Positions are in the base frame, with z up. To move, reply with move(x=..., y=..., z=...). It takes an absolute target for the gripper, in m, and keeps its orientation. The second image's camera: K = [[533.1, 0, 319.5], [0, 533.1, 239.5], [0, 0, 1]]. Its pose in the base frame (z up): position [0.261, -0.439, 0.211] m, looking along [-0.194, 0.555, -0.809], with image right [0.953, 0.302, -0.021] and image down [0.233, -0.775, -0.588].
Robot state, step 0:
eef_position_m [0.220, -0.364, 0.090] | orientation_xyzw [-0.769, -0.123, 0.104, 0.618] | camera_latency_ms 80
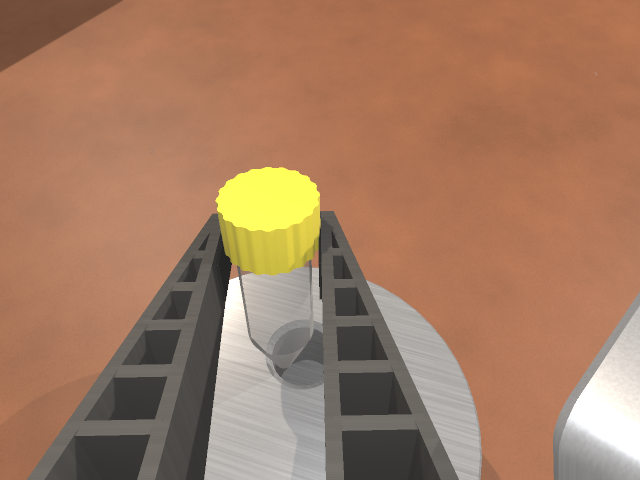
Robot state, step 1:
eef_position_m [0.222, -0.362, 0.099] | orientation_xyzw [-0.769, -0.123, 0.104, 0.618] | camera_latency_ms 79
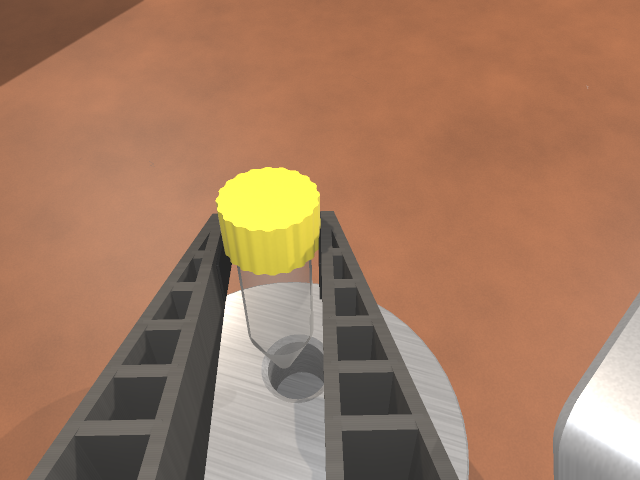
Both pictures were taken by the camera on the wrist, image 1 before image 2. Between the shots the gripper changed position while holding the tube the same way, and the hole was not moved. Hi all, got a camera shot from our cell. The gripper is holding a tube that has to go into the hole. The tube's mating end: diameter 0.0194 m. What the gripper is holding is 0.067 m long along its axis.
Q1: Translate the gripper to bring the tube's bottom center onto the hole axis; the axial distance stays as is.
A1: move(x=0.225, y=-0.358, z=0.099)
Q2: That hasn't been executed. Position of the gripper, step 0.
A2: [0.220, -0.364, 0.090]
